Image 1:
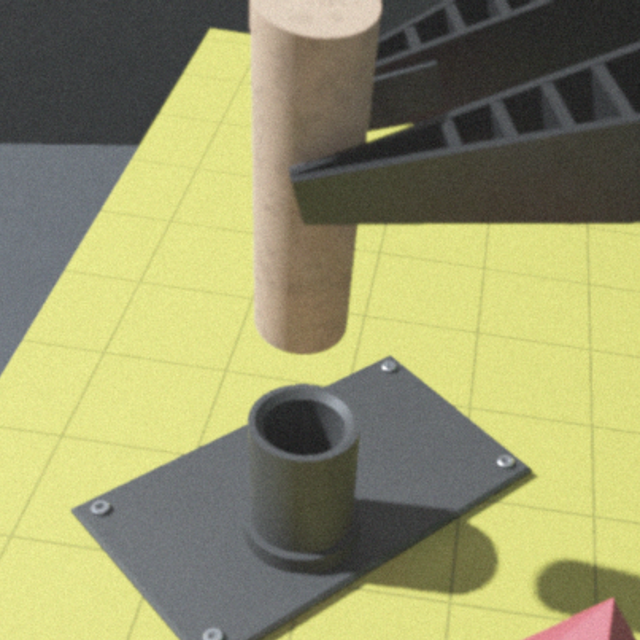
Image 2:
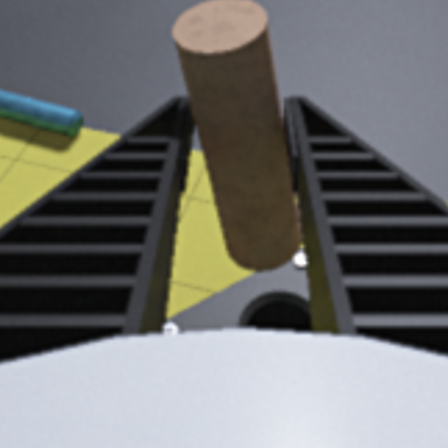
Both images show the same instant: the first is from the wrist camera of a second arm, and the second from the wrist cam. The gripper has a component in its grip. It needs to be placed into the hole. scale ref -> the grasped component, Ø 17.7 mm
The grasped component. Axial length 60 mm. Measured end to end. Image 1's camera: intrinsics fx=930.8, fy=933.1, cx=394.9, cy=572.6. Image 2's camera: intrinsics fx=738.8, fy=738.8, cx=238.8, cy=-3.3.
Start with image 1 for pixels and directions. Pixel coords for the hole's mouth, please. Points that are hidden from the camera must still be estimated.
(304, 421)
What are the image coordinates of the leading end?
(301, 320)
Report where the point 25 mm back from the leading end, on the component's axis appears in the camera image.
(306, 210)
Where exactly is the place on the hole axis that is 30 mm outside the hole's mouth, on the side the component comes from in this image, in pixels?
(306, 304)
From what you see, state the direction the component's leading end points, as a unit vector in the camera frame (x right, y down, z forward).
[-0.12, 0.50, 0.86]
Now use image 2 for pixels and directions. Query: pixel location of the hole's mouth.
(281, 328)
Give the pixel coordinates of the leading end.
(263, 239)
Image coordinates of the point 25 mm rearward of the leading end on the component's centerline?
(247, 159)
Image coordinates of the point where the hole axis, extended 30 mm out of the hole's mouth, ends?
(285, 245)
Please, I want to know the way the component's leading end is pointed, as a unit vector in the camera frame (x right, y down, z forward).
[0.15, 0.84, 0.52]
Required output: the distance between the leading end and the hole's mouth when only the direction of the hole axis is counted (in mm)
30
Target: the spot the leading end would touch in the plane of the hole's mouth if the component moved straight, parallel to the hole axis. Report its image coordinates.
(261, 322)
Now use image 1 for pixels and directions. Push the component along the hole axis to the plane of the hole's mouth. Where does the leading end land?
(299, 436)
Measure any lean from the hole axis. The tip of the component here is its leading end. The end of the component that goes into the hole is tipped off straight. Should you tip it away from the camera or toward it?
toward
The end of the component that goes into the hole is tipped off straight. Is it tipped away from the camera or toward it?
away
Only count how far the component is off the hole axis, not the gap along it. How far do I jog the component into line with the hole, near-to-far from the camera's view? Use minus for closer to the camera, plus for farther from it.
+5 mm
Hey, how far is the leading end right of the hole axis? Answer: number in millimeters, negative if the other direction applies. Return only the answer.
-1
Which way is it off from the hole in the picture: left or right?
Left
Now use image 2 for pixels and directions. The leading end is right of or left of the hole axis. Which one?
left
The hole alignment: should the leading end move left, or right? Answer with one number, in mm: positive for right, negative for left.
5
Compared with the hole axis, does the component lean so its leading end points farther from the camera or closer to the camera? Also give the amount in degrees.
1 deg farther
